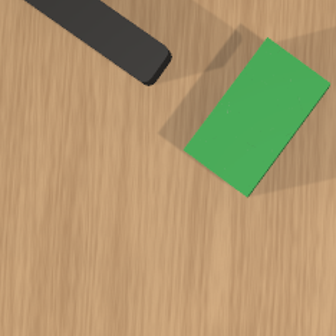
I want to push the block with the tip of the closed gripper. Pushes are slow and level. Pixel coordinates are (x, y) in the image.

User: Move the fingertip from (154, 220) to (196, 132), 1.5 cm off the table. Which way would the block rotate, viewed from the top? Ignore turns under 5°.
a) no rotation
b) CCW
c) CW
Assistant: c
